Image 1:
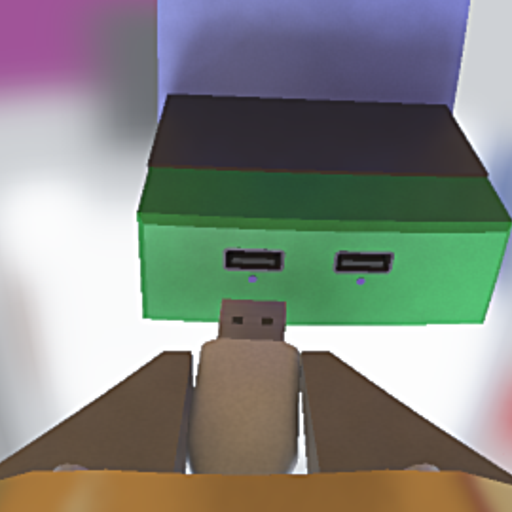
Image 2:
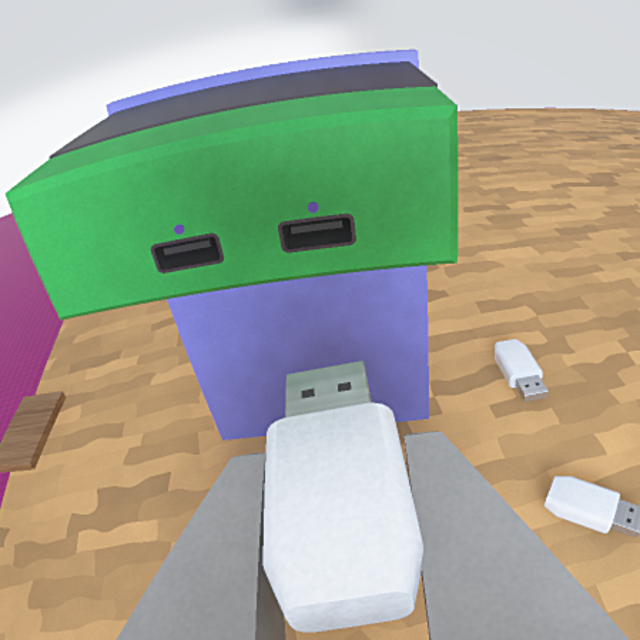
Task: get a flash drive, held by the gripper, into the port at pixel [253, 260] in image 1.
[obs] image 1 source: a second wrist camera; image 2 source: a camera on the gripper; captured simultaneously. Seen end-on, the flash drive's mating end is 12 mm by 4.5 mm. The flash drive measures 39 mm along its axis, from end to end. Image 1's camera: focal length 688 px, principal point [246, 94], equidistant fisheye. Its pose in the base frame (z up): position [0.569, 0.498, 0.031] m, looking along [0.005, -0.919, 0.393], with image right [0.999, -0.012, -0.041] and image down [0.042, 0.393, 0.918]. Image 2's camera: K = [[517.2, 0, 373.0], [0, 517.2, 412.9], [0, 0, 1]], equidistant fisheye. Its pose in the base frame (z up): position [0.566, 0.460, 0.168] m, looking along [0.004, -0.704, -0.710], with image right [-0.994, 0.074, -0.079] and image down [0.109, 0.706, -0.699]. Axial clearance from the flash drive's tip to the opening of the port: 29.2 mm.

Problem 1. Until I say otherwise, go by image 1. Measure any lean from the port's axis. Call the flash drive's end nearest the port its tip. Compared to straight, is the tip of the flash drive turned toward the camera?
Yes
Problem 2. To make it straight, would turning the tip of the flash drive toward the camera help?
No
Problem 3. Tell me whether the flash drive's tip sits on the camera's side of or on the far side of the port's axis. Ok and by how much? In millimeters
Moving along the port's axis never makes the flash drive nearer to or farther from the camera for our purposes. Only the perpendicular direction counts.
camera's side, 10.7 mm
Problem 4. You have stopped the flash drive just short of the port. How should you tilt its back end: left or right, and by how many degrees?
Right, 3°
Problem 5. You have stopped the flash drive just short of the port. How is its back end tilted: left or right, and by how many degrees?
Left, 3°
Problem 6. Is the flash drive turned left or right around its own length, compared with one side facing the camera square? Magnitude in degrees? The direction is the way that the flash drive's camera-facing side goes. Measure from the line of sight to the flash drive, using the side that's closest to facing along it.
left, 3°
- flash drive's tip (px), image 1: [254, 307]
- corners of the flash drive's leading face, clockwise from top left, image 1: [221, 297], [286, 300], [286, 317], [222, 314]
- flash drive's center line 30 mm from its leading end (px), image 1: [242, 438]
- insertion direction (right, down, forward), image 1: [0.01, -0.39, 0.92]
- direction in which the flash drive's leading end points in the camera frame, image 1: [0.07, -0.45, 0.89]
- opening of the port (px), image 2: [317, 233]
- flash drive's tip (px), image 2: [326, 378]
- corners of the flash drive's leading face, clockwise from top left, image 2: [285, 373], [363, 359], [367, 382], [292, 396]
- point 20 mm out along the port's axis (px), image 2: [314, 288]
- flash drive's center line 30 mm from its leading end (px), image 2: [342, 541]
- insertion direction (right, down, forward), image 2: [-0.07, -0.71, 0.70]
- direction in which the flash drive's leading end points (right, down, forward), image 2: [-0.12, -0.66, 0.75]
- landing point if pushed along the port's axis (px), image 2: [327, 281]
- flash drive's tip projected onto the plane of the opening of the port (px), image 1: [253, 221]
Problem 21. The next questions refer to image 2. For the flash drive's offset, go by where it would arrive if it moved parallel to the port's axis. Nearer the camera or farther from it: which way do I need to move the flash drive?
Nearer the camera.
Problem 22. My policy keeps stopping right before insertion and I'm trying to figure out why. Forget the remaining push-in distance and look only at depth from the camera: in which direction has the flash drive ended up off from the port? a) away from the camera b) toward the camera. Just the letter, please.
a
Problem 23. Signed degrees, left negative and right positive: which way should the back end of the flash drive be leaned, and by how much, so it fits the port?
-3°
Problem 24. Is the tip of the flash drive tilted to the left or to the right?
The tip is tilted to the left.
